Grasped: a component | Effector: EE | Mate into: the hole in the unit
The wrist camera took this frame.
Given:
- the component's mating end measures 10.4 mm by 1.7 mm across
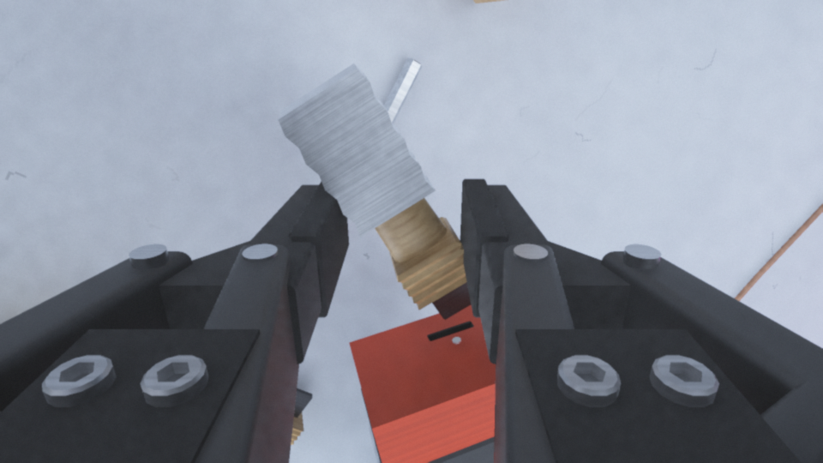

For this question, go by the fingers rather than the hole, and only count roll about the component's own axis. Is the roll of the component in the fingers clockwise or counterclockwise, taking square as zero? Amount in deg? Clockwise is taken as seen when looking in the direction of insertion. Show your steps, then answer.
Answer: Across its tip, its midline runs from [444, 317] to [480, 296]
Square in the fingers, that would run from [443, 314] to [481, 299]
So it's rolled about 13° counterclockwise
Answer: Counterclockwise, 13°
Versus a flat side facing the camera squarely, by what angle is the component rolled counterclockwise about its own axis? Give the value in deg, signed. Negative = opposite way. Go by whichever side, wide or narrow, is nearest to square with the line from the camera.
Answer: -5
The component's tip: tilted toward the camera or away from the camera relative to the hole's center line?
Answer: Away
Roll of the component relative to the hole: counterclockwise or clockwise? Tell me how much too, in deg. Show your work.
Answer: Across its tip, its midline runs from [444, 317] to [480, 296]
Matched to the hole, that would run from [445, 319] to [480, 295]
So it's rolled about 6° clockwise
Answer: Clockwise, 6°
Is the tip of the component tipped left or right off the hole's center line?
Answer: Right
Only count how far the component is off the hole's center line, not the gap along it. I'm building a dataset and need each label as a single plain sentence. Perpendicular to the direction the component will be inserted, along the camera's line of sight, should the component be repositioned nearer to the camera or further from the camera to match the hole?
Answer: It should be repositioned nearer to the camera.
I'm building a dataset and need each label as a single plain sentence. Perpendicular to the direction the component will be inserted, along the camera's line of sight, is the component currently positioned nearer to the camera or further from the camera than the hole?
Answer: It is positioned further from the camera.
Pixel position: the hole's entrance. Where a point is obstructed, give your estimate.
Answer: [450, 330]
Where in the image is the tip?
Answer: [462, 307]
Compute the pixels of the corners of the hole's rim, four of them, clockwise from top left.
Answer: [427, 335], [469, 321], [473, 326], [430, 340]
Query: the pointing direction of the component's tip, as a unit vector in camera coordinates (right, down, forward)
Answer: [0.49, 0.74, 0.47]
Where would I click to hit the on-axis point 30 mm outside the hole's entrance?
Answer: [431, 218]
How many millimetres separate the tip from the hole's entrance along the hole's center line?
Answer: 5.7 mm
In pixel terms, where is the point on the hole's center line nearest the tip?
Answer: [447, 311]
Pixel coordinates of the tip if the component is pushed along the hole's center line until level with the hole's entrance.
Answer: [465, 326]
